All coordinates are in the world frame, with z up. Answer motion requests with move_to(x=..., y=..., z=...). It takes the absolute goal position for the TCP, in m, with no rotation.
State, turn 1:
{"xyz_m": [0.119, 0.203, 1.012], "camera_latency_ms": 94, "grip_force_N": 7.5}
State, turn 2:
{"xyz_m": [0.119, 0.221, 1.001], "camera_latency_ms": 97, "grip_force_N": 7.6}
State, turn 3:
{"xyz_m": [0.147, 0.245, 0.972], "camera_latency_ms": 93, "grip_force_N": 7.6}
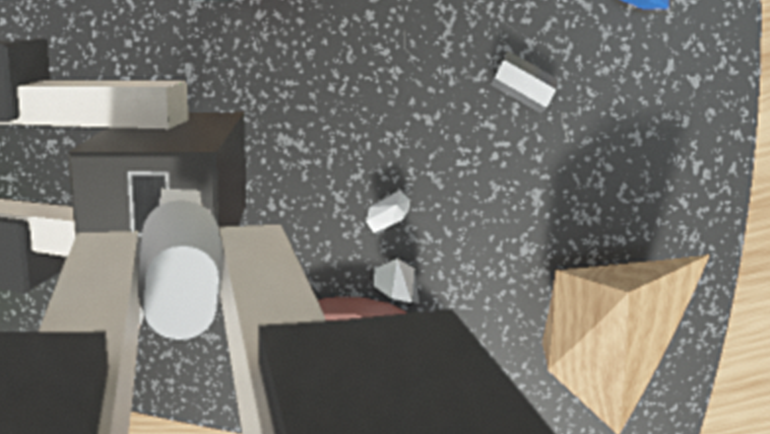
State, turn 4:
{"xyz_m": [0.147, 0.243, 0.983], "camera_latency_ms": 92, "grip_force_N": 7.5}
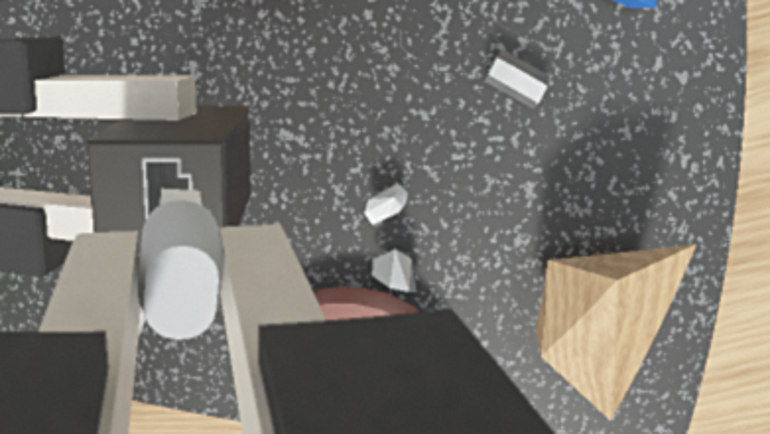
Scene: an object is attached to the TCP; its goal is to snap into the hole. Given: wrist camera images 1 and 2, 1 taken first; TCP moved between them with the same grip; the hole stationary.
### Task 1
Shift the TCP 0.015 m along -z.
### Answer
move_to(x=0.147, y=0.243, z=0.968)
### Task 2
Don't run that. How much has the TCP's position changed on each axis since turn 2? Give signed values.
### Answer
[0.028, 0.022, -0.018]
